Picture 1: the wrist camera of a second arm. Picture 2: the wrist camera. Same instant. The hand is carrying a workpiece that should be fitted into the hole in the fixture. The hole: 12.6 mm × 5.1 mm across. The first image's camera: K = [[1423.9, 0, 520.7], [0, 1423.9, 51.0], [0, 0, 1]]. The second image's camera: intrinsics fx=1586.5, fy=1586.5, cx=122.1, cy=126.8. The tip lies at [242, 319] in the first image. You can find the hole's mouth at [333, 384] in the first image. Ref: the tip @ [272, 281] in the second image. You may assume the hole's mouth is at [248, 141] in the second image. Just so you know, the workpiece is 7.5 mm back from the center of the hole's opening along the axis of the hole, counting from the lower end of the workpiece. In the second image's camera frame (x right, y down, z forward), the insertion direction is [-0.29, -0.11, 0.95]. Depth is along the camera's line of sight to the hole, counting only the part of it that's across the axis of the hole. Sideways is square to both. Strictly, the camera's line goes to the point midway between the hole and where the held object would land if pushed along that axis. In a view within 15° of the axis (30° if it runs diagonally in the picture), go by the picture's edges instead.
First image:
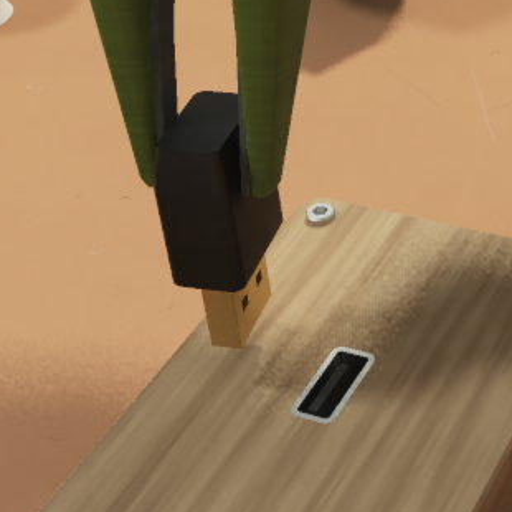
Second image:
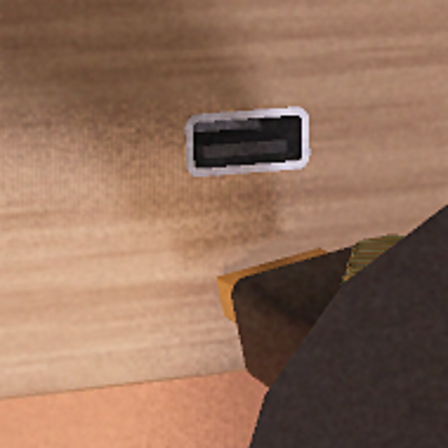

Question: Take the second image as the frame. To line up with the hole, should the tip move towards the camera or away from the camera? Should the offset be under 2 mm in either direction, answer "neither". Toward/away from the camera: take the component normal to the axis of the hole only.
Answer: Towards
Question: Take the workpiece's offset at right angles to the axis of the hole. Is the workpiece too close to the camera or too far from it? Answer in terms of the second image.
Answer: Too far
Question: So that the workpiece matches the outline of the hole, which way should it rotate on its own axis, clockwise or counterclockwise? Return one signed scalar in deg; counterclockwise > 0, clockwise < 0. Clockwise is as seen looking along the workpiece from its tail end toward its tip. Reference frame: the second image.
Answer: -10
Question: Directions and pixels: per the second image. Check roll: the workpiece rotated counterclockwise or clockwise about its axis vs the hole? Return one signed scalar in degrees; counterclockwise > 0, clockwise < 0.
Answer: 10
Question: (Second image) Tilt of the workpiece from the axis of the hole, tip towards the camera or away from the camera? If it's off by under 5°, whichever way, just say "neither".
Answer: neither
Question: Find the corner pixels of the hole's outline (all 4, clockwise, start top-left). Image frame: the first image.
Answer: [338, 350], [370, 358], [328, 419], [295, 410]
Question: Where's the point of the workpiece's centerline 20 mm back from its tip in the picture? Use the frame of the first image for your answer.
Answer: [221, 205]
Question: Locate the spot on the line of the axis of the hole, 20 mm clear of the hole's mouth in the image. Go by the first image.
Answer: [315, 273]
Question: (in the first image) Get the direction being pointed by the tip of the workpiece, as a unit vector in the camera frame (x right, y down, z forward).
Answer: [0.04, 0.86, 0.50]
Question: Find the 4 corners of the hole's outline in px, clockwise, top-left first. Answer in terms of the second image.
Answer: [192, 122], [301, 114], [302, 160], [194, 169]
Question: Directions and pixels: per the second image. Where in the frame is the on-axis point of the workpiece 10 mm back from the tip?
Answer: [309, 302]
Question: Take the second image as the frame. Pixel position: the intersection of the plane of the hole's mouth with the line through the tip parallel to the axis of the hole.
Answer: [246, 267]
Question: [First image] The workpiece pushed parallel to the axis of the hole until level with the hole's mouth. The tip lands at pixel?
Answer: [250, 359]
